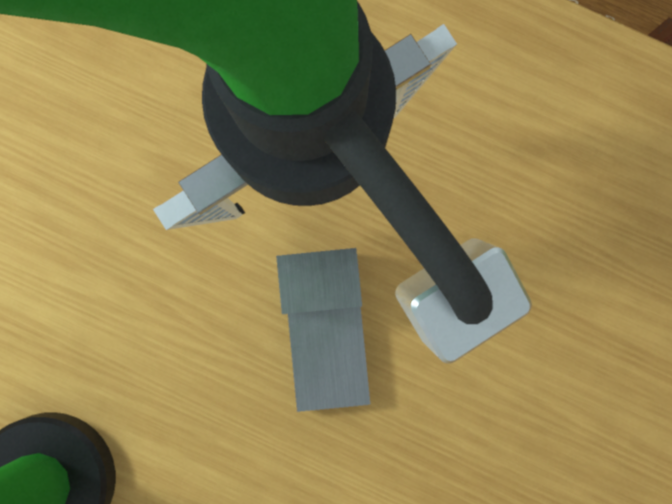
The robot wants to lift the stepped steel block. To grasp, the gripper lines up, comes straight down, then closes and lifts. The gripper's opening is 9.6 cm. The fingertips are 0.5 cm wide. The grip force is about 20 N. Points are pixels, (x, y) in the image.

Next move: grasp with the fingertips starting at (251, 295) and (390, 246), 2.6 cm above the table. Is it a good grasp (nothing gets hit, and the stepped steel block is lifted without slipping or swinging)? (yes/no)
no
